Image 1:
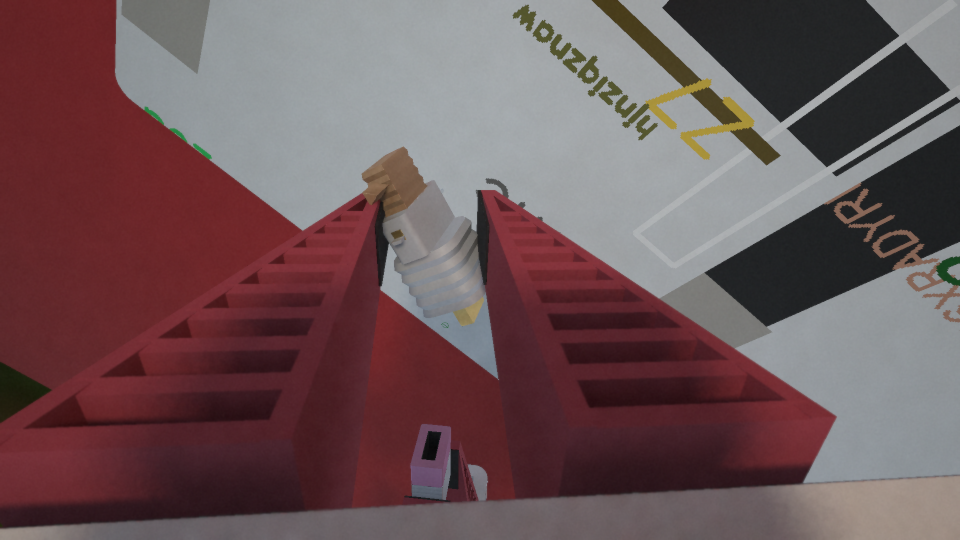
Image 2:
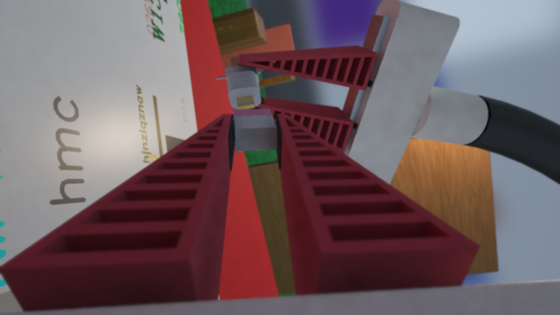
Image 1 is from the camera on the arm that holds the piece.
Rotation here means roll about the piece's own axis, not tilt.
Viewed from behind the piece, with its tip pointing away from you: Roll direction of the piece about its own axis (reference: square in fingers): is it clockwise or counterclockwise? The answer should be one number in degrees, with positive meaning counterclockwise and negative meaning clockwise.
-23
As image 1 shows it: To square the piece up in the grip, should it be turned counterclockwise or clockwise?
counterclockwise
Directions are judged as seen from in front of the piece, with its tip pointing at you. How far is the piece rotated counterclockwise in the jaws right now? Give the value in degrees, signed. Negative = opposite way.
23
